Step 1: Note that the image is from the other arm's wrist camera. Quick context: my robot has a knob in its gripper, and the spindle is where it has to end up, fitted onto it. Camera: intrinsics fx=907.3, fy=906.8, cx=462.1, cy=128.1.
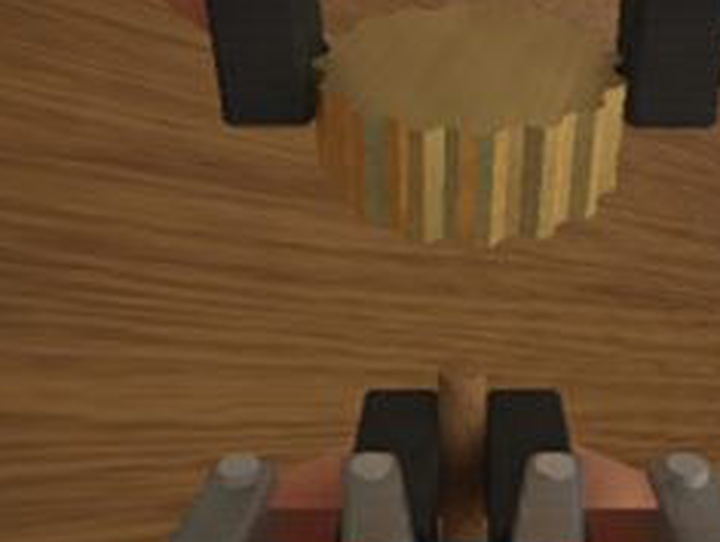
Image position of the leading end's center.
(467, 160)
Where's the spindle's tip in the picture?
(461, 368)
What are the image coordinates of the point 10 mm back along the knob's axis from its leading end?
(469, 86)
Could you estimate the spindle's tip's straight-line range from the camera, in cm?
11.9 cm
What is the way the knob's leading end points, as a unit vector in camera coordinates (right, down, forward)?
[-0.02, 0.88, 0.48]
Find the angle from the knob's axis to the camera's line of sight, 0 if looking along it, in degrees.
59
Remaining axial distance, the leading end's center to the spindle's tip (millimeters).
27.0 mm
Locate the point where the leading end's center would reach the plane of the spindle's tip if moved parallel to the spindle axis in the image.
(468, 363)
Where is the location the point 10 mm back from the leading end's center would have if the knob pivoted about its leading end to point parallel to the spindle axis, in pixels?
(466, 79)
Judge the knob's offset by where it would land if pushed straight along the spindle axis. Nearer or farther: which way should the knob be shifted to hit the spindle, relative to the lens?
Nearer
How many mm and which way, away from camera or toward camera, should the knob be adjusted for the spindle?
1.3 mm toward the camera.
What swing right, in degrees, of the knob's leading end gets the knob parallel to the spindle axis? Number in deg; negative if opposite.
1
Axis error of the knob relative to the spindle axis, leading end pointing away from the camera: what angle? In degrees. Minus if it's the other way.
14
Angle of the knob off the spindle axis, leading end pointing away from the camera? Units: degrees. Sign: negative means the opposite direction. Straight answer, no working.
14
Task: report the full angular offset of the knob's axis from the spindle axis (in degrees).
15
